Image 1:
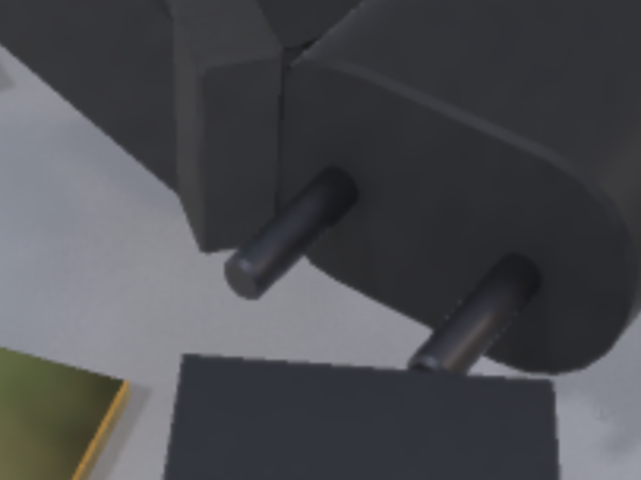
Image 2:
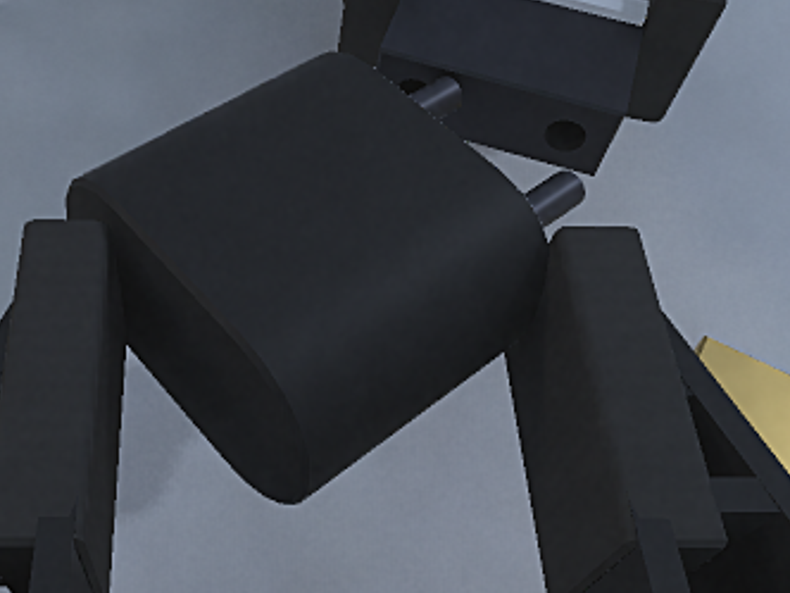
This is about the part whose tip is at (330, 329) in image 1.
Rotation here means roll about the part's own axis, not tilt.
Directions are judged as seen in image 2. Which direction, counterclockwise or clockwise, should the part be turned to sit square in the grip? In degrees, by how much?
Counterclockwise, 1.8°
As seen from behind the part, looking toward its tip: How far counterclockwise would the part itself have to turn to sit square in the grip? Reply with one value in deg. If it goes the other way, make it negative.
1.8
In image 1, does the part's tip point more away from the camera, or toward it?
Toward
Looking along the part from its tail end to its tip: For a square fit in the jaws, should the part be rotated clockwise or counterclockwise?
Counterclockwise
